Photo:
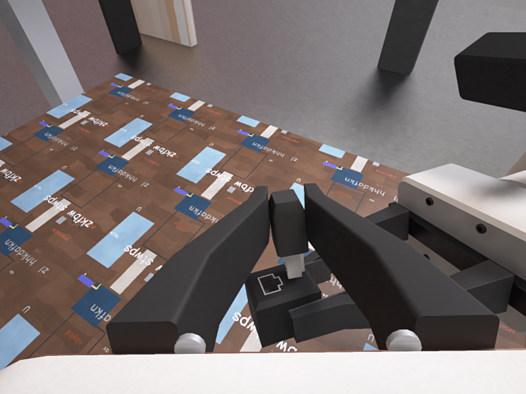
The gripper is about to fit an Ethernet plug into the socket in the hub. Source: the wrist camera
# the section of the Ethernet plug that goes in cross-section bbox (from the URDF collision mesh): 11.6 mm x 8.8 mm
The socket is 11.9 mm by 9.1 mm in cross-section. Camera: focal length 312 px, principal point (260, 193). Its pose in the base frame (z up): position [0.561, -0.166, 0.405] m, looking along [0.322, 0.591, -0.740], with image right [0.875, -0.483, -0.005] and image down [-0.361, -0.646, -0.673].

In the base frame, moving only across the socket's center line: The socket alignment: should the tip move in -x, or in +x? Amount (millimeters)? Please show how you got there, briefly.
Move right ≈ -12.4 mm, along [0.90, -0.41, 0.10]
Move away from the camera ≈ -4.1 mm, along [0.42, 0.82, -0.39]
x: -12.4 × 0.9 + -4.1 × 0.42 = -12.9 mm
Final answer: -x, 12.9 mm
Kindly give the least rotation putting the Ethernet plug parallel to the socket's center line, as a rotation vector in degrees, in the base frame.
[0, 0, 0]
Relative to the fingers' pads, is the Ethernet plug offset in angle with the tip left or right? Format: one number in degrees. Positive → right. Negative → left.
+3
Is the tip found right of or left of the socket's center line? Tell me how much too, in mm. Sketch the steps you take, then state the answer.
Tip at (292, 270), socket at (268, 283)
Gap along the axis ≈ 3.0 mm
Pushed straight in, it lands at (293, 275)
Its miss has a component of 25.1 px right
Scale that way ≈ 2.03 px/mm
Offset = 25.1 / 2.03 = 12.4 mm
Final answer: Right, 12.4 mm
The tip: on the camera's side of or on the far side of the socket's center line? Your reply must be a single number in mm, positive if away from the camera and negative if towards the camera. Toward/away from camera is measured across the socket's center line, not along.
+4.1
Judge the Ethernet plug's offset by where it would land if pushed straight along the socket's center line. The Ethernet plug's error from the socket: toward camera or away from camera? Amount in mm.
Away from camera, 4.1 mm.
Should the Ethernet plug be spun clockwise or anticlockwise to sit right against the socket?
anticlockwise
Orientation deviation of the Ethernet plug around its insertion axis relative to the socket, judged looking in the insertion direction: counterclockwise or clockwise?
clockwise
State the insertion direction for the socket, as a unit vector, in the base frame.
[-0.08, -0.40, -0.91]
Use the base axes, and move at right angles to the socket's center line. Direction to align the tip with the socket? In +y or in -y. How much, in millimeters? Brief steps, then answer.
Move right ≈ -12.4 mm, along [0.90, -0.41, 0.10]
Move away from the camera ≈ -4.1 mm, along [0.42, 0.82, -0.39]
y: -12.4 × -0.41 + -4.1 × 0.82 = 1.7 mm
Final answer: +y, 1.7 mm
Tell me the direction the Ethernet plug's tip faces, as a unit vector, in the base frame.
[-0.08, -0.40, -0.91]
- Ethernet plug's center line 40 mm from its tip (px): (284, 198)
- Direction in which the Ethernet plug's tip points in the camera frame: [0.13, 0.90, 0.42]
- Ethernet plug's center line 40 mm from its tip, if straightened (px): (284, 198)
